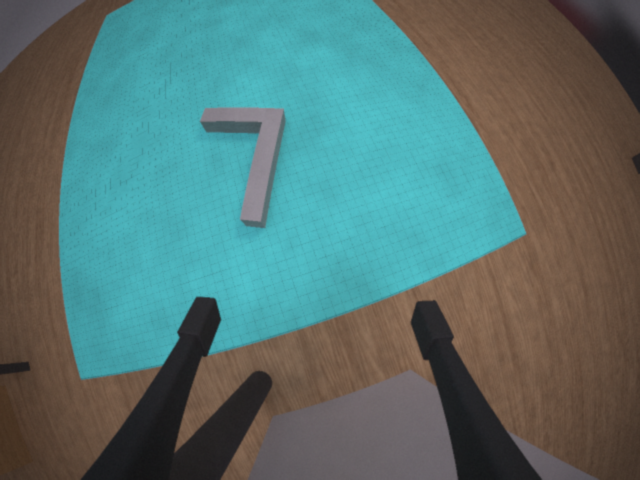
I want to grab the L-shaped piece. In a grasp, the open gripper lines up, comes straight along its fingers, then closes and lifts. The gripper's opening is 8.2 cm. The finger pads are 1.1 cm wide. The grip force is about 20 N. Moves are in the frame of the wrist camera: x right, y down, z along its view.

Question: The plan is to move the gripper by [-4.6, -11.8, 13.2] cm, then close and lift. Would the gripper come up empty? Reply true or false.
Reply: false

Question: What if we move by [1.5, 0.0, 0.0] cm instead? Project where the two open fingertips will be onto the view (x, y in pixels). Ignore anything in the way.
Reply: [254, 311] and [444, 310]

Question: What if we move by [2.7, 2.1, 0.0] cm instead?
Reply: [283, 358] and [462, 350]

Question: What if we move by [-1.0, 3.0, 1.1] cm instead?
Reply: [213, 359] and [381, 365]

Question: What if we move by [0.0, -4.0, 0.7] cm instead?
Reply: [222, 216] and [409, 219]

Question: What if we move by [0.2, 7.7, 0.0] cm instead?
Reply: [239, 447] and [399, 447]

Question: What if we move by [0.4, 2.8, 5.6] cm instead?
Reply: [259, 330] and [388, 332]

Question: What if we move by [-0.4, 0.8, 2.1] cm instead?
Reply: [226, 314] and [389, 317]

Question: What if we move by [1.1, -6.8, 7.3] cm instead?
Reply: [273, 183] and [393, 186]
